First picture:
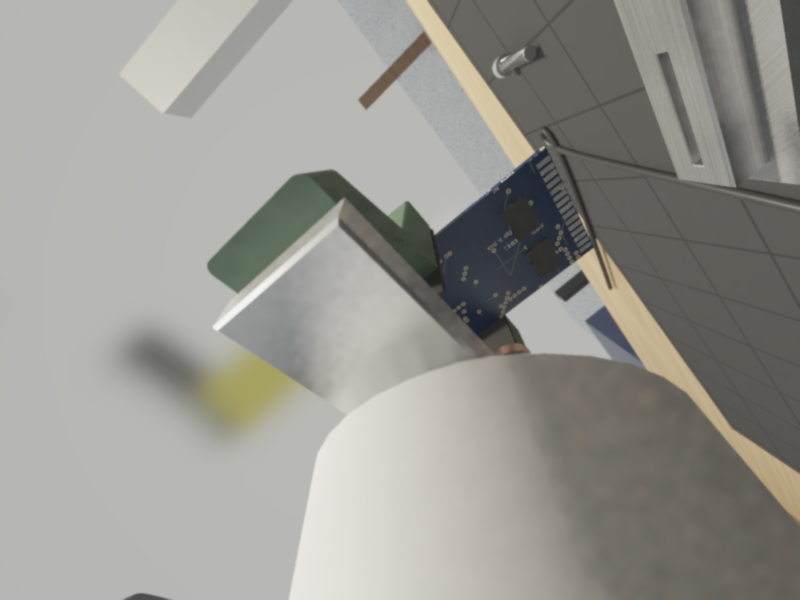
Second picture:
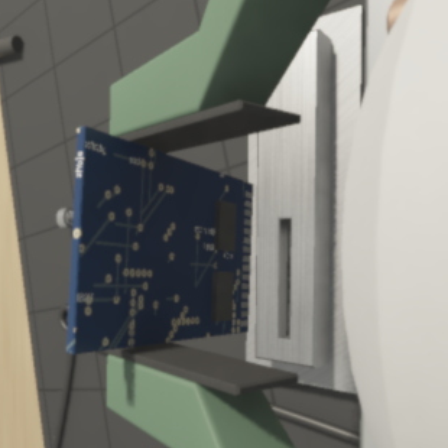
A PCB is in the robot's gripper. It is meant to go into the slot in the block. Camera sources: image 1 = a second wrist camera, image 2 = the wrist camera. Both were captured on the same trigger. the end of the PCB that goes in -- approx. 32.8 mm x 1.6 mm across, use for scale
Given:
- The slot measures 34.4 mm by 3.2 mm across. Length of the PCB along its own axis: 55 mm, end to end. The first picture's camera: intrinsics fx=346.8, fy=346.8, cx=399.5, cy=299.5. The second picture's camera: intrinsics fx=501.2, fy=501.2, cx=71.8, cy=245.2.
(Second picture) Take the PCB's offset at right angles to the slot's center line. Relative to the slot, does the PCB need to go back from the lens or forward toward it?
Back from the lens, 7.3 mm.
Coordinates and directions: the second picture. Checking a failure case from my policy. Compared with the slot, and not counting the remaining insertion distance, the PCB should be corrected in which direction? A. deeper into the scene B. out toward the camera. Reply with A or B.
A
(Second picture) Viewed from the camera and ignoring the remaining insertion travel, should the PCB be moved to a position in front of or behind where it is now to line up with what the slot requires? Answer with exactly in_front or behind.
behind
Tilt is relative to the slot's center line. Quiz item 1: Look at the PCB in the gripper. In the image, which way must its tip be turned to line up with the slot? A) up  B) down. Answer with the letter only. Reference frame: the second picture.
A
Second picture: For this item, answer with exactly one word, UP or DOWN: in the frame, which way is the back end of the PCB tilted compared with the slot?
UP
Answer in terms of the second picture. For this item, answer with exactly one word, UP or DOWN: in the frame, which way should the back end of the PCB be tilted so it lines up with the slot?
DOWN
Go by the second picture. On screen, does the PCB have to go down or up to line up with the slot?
Down
